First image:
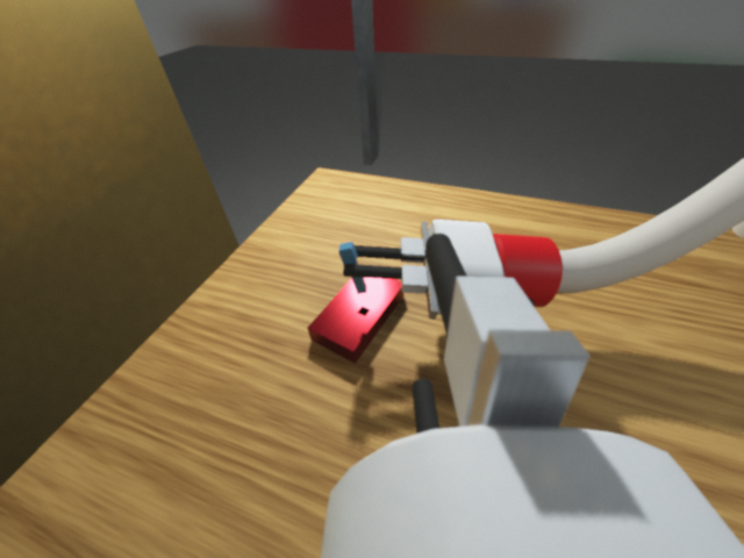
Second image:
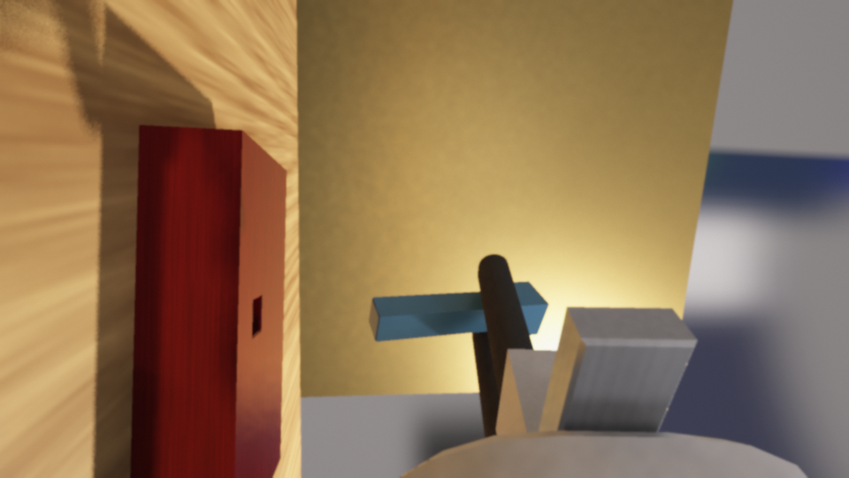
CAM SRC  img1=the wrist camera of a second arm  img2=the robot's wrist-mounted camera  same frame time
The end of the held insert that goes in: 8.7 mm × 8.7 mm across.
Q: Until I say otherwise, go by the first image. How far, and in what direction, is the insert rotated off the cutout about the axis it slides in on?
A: 30 degrees counterclockwise
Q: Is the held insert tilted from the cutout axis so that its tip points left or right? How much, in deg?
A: 12 degrees right
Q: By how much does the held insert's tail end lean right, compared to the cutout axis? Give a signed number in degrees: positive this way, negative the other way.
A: -12
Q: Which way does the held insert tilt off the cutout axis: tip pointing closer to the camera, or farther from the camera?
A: Closer
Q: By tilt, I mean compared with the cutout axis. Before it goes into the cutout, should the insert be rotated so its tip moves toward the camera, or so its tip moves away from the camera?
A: It should be rotated so its tip moves away from the camera.
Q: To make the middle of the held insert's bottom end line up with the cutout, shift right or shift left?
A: Left
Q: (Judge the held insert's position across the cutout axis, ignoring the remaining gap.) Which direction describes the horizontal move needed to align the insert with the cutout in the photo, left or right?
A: Left
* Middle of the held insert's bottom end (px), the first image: x=362, y=290
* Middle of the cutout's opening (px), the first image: x=363, y=311
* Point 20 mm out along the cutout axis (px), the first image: x=362, y=298
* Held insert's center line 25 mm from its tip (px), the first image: x=355, y=271
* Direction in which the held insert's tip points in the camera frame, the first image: [0.25, 0.75, 0.61]
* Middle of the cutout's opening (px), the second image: x=257, y=316
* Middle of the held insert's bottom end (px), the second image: x=373, y=319
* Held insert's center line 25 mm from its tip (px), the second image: x=454, y=313
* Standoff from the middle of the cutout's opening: 31 mm
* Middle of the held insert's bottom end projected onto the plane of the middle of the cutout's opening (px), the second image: x=256, y=320
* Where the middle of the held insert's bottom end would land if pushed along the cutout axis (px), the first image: x=364, y=310
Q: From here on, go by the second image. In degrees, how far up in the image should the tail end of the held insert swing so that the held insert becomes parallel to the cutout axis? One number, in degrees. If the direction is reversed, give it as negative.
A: -4
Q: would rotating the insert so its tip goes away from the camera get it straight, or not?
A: yes
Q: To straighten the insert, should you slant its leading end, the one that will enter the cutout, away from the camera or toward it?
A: away
